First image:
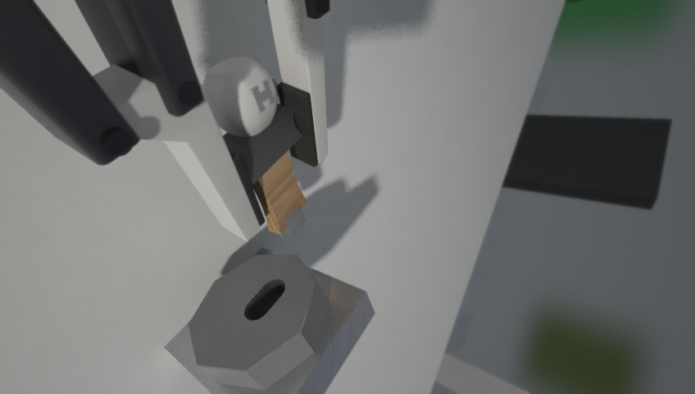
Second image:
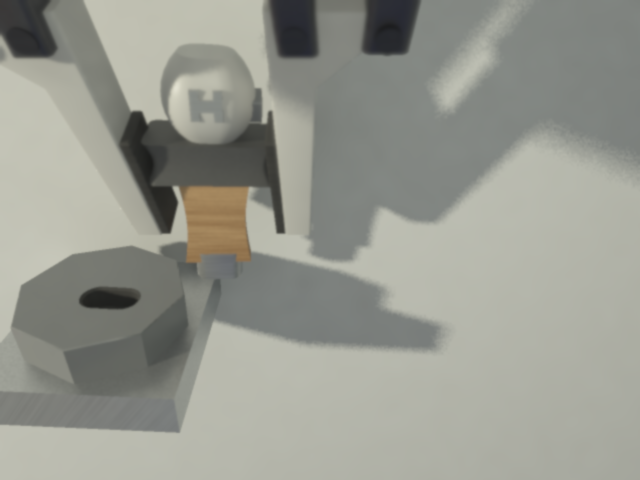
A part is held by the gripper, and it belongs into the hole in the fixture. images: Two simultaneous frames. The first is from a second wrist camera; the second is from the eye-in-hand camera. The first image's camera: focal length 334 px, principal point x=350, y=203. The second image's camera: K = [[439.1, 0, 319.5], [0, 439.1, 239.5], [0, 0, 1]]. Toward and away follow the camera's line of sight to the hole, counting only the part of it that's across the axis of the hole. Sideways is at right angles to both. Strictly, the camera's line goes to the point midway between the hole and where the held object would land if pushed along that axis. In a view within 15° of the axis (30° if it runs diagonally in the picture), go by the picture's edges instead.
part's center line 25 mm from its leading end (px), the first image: x=273, y=177
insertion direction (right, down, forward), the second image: [-0.07, 0.84, 0.54]
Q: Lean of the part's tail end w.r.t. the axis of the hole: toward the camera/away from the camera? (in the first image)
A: toward
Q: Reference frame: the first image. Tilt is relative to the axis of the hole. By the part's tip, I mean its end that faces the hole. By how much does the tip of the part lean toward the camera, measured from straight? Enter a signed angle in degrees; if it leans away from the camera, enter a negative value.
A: -5°
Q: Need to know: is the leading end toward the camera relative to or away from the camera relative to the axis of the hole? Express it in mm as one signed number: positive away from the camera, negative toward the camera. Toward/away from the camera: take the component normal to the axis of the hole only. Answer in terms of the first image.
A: +21.6
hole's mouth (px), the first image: x=265, y=298
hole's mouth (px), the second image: x=110, y=297
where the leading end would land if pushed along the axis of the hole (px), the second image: x=220, y=277
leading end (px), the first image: x=293, y=228
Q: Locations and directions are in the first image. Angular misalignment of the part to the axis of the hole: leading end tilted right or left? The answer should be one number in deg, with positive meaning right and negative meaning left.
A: -4
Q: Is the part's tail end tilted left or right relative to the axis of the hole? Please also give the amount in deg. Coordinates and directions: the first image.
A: 4° right
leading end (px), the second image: x=220, y=272
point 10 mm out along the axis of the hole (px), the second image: x=103, y=268
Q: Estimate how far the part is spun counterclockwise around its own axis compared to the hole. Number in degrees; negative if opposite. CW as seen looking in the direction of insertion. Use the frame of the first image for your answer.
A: +8
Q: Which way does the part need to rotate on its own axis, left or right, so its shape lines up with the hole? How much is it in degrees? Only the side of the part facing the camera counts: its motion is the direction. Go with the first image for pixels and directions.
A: 8° left
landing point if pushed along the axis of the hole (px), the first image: x=295, y=232
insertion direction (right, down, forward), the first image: [0.27, 0.75, 0.61]
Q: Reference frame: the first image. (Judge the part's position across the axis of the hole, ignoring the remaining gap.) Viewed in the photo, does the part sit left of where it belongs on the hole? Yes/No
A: No
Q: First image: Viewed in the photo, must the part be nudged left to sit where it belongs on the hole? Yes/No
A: Yes
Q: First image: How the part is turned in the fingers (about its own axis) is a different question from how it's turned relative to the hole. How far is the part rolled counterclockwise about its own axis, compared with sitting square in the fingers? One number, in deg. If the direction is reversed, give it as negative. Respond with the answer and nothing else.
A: +7
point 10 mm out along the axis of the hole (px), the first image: x=251, y=280
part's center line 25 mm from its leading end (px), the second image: x=216, y=202
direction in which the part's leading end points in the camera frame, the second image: [-0.10, 0.77, 0.63]
